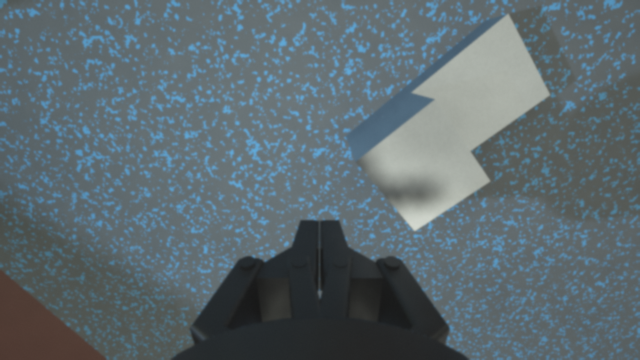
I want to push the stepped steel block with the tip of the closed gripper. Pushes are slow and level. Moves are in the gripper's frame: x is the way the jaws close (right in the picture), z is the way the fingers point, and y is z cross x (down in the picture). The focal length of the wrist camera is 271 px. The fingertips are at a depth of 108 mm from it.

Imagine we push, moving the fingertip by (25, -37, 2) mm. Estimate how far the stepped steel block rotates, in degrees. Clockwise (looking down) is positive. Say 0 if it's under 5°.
21

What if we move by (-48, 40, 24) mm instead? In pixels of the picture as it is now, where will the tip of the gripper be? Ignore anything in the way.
(230, 272)
